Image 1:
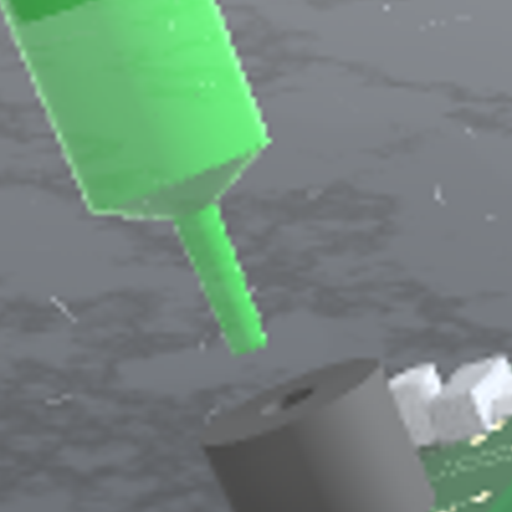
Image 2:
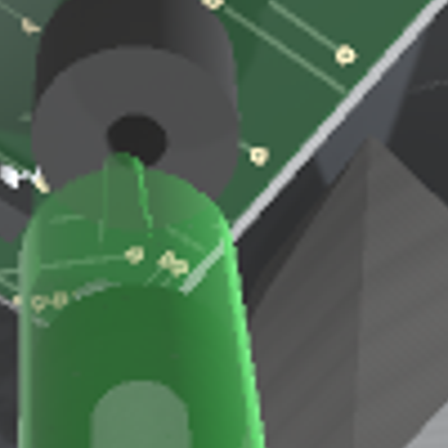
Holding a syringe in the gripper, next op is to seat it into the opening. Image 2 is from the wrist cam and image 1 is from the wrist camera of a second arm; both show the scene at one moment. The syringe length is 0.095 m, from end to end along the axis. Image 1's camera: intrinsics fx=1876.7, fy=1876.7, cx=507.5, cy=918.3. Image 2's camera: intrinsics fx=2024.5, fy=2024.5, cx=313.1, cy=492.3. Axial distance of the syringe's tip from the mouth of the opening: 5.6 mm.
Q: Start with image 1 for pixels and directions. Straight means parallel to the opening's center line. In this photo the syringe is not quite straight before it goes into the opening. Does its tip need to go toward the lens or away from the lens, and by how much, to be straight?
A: Away from the lens, 3°

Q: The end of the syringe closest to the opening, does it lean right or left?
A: It leans left.

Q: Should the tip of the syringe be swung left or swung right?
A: It should be swung right.

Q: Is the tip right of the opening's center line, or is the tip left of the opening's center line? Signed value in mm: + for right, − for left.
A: -1

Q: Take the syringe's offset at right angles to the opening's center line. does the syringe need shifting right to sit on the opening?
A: yes

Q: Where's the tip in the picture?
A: x=250, y=348

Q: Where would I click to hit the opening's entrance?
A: x=288, y=400

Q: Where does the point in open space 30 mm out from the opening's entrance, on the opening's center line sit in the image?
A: x=142, y=73

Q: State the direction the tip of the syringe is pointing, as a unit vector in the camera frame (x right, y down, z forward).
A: [0.34, 0.84, 0.42]

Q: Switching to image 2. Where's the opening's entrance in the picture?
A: x=136, y=141

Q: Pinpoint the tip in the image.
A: x=121, y=169

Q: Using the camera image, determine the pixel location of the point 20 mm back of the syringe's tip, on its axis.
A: x=130, y=292

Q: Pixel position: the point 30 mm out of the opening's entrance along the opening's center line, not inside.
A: x=137, y=339

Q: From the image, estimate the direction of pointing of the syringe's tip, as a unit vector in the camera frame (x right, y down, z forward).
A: [-0.11, -0.60, 0.79]

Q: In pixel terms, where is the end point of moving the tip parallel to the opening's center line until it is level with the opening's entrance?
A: x=122, y=136

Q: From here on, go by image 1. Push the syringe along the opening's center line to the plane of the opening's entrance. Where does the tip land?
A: x=275, y=405
